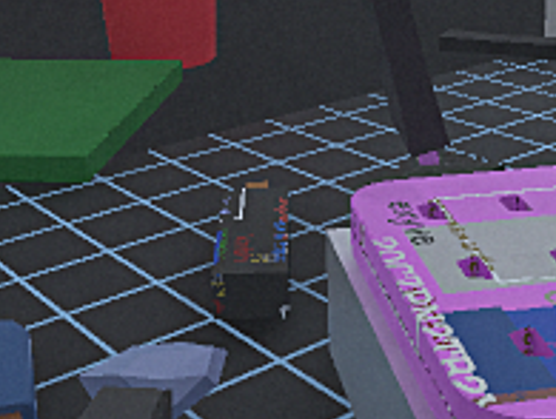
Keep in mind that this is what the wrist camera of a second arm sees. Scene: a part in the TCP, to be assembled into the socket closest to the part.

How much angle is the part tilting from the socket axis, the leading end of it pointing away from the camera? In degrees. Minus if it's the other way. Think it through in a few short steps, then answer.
If it were straight, the part would be seen about 71° from end-on
It's seen about 57° from end-on
Its upper end leans 71 - 57 = 14° nearer to the camera, so its leading end points further from the camera
Final answer: +14

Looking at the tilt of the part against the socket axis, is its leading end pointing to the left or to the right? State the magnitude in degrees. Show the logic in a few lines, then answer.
Leading end at [426, 156]
30 mm back along its center line: [391, 27]
If it were straight, that would be at [427, 10]
The difference has a component of 34.7 px to the left
At about 5.23 px/mm, that's 34.7 / 5.23 = 6.6 mm
Its upper end leans asin(6.6 / 30) = 13° that way, so its leading end points to the right
Final answer: 13° right

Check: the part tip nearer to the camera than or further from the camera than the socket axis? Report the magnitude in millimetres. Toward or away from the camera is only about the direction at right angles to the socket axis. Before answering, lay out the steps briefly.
Leading end at [426, 156], socket at [431, 211]
Gap along the axis ≈ 10.6 mm
Pushed straight in, it lands at [425, 204]
Its miss has a component of 6.9 px further from the camera
Scale that way ≈ 1.84 px/mm
Offset = 6.9 / 1.84 = 3.8 mm
Final answer: 3.8 mm further

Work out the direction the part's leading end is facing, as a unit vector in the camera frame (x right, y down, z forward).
[0.27, 0.81, 0.52]

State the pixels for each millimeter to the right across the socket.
4.9
